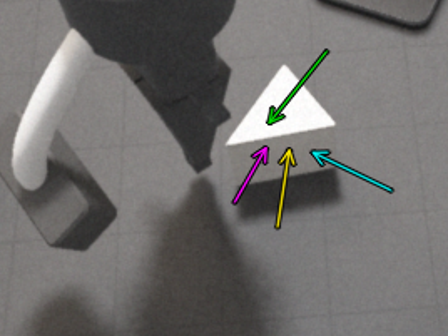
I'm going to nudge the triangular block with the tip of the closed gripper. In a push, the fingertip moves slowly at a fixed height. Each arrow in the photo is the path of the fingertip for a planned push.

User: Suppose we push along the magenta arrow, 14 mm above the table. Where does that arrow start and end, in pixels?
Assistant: From (234, 202) to (265, 148)

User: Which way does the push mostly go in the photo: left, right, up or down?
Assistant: up

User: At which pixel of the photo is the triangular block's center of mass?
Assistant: (285, 132)

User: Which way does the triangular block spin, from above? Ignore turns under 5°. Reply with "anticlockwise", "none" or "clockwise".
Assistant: clockwise
